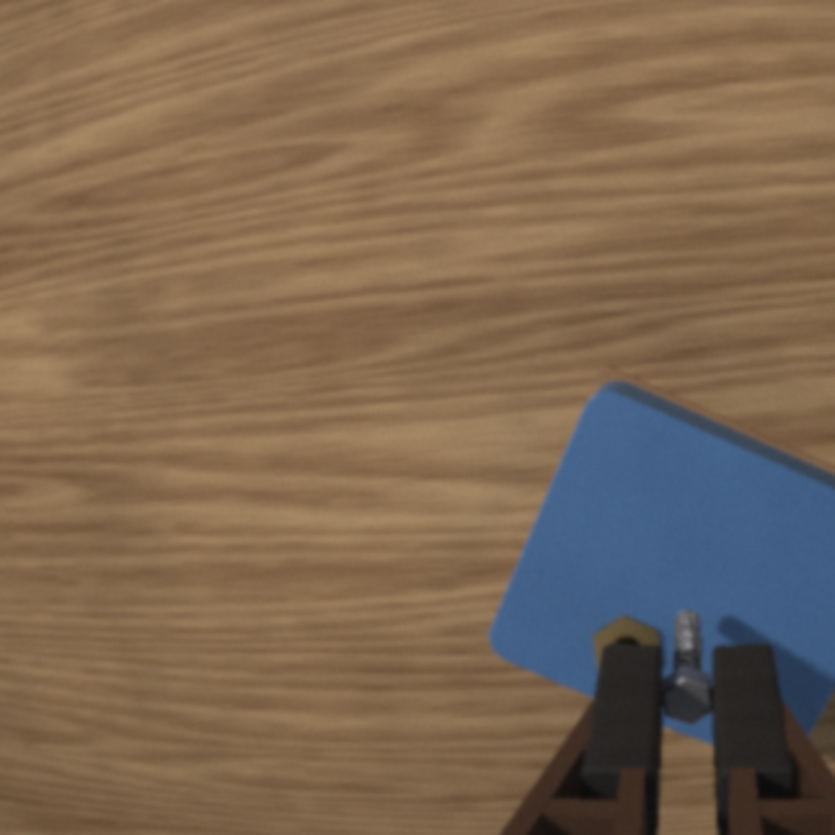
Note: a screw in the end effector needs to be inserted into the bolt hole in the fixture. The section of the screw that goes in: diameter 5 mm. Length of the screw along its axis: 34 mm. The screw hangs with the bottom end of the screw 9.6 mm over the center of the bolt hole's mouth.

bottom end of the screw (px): (687, 620)
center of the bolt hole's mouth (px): (627, 651)
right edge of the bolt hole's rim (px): (641, 652)
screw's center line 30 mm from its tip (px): (687, 691)
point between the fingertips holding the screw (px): (687, 679)
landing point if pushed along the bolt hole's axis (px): (687, 603)
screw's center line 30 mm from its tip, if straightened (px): (687, 687)

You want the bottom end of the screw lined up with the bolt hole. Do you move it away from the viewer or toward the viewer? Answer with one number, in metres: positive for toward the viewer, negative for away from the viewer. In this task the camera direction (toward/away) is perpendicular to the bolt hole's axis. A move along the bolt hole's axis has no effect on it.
-0.012

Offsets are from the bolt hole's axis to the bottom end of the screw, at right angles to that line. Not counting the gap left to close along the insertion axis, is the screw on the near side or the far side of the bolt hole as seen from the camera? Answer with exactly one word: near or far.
near

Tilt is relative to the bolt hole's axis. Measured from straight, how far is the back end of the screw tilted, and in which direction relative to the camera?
2°, away from the camera

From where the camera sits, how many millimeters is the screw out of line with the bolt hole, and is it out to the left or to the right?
11 mm, to the right

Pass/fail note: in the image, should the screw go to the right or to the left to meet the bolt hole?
To the left
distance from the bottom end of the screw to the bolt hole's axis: 0.017 m
